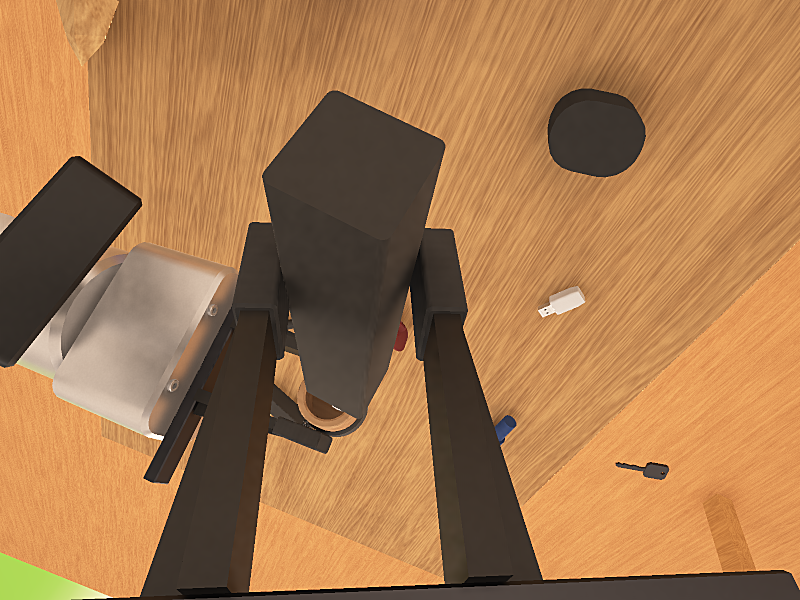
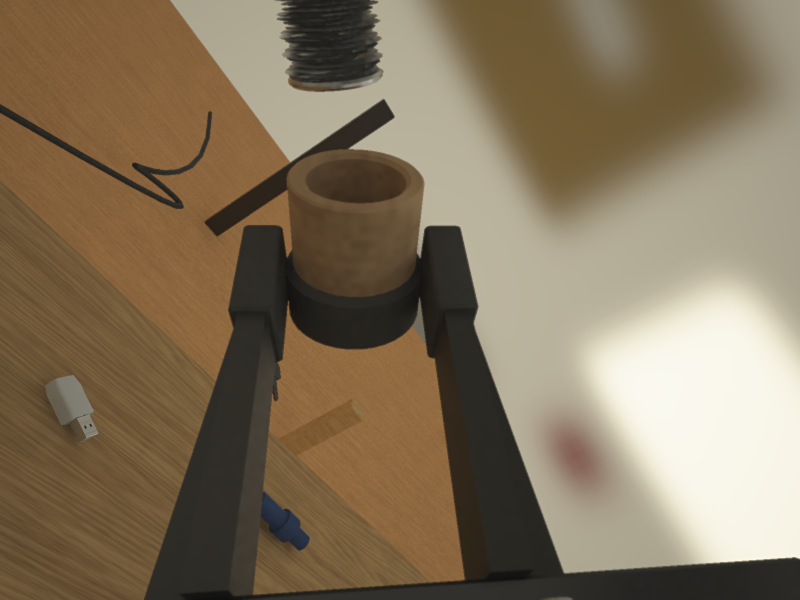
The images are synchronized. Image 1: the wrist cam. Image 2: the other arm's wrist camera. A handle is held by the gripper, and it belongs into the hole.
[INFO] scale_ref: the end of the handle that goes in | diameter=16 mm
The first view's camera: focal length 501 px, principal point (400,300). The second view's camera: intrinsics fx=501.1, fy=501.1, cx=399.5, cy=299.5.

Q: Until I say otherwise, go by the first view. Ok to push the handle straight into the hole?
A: No. Tilt the handle's back end 7° to the left and 5° toward the bottom of the picture, pivoting on its tip. Shift the handle 8.7 mm to the left. Then slide it straight in.
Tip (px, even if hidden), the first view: (347,389)
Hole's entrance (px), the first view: (327,396)
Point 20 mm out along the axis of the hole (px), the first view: (318,387)
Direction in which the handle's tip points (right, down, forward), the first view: [-0.11, 0.40, 0.91]
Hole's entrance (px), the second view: (356,176)
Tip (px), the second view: (336,80)
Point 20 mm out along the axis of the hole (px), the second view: (358,46)
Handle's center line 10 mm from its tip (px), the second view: (327,10)
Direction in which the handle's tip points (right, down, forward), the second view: [0.06, 0.81, 0.58]
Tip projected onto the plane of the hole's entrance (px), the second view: (336,155)
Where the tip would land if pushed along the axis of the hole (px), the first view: (351,395)
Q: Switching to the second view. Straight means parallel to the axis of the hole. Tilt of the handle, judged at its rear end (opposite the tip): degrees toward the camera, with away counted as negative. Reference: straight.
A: -5°
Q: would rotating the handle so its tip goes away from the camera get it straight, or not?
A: yes
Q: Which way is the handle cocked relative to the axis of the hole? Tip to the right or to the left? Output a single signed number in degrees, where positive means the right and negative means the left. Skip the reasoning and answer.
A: 7
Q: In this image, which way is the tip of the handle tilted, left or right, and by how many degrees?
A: Right, 7 degrees
